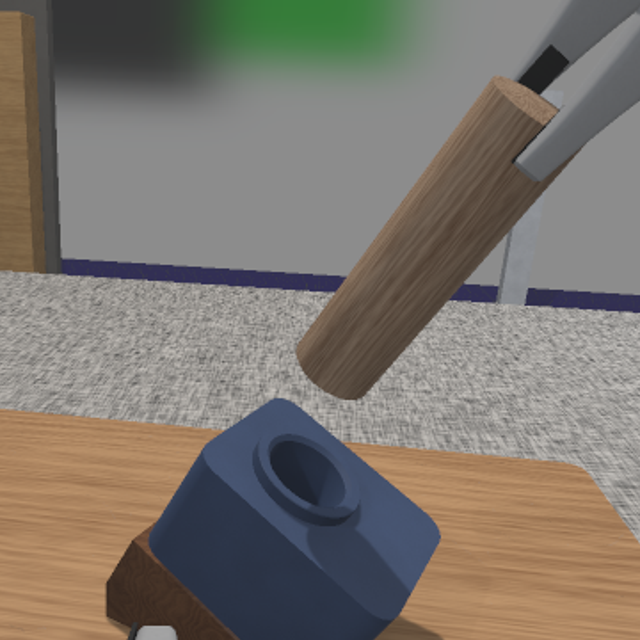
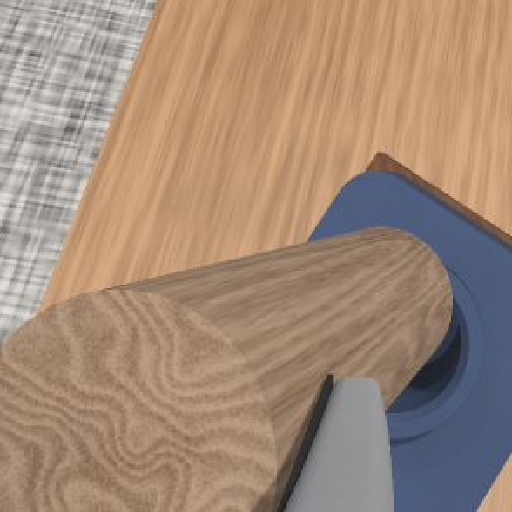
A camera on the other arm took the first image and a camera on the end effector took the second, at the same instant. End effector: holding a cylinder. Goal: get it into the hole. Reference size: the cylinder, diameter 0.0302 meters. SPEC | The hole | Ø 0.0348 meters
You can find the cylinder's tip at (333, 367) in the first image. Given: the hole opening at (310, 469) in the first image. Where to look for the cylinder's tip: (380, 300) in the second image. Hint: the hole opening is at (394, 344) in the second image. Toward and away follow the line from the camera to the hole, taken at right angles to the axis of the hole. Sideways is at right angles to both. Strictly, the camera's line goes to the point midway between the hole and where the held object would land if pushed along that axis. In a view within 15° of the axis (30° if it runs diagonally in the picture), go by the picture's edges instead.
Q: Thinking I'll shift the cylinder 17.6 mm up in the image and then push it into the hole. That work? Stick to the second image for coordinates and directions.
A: No. That move goes the wrong way. Swing the cylinder's rear end 8° right, pivoting on its tip. Move the cylinder 17.6 mm down in the image. Then guide it straight in.
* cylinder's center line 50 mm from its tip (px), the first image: (414, 265)
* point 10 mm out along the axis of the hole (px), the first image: (323, 453)
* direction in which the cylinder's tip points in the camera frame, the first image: [-0.43, 0.66, 0.62]
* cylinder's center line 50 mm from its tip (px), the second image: (307, 345)
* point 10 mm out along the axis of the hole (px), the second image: (391, 352)
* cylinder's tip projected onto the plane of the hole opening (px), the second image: (395, 274)
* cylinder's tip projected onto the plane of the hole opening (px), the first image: (271, 454)
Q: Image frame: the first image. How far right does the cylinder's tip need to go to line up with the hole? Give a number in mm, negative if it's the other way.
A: 15.9
